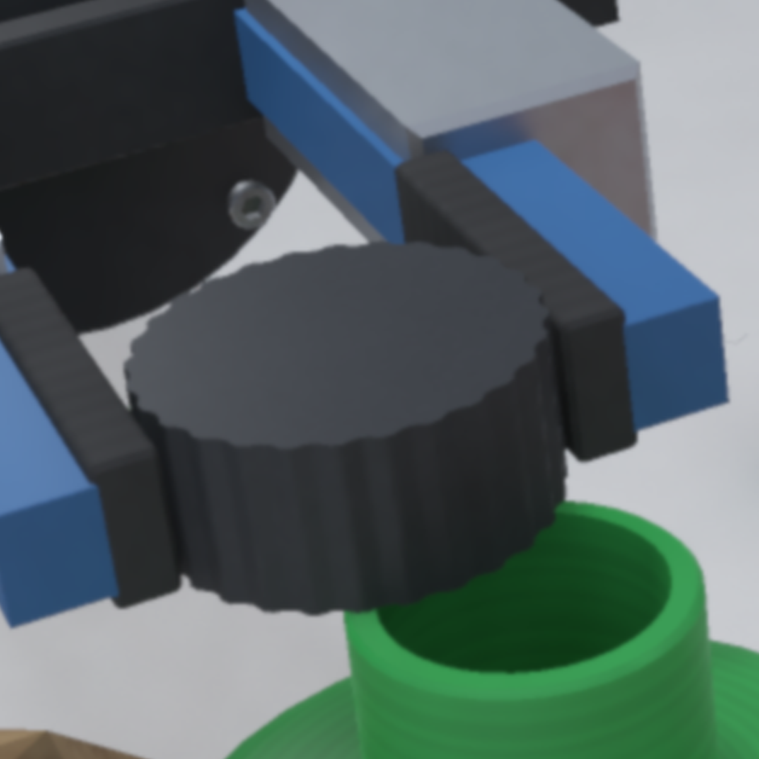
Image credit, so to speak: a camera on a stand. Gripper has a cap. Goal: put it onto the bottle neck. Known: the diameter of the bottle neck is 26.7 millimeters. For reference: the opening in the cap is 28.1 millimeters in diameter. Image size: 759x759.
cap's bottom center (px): (360, 498)
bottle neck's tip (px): (523, 589)
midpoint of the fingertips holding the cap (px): (375, 458)
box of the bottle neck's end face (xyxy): [350, 499, 696, 688]
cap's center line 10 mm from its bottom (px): (343, 386)
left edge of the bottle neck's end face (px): (350, 609)
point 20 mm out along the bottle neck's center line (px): (497, 348)
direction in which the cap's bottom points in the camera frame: [0.12, 0.90, 0.42]

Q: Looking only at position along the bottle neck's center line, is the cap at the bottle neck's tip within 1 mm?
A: yes
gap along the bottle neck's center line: 1 mm
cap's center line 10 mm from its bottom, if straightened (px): (345, 385)
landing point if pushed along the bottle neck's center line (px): (361, 504)
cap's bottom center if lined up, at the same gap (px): (522, 583)

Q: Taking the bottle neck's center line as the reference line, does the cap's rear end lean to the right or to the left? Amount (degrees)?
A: left, 1°

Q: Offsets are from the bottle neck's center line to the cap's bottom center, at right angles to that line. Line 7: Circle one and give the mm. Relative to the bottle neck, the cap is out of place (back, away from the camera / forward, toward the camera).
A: Back, away from the camera, 15 mm

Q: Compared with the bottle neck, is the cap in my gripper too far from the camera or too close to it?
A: It's too far from the camera.

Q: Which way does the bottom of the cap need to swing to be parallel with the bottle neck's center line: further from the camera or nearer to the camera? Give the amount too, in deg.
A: 0°
